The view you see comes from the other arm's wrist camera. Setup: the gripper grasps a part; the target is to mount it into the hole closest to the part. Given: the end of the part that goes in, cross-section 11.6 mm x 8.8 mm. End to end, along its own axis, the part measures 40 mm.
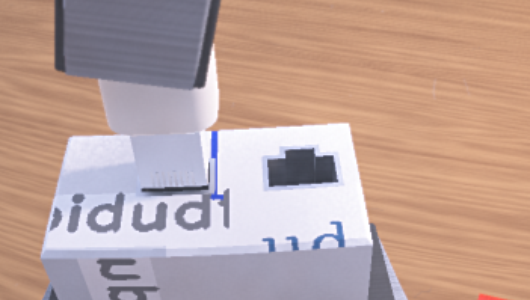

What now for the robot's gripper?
It's lined up and straight, so push it straight in.
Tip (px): (175, 174)
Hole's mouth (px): (175, 177)
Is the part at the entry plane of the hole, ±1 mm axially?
Yes
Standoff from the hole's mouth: 0.7 mm
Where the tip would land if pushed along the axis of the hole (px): (175, 177)
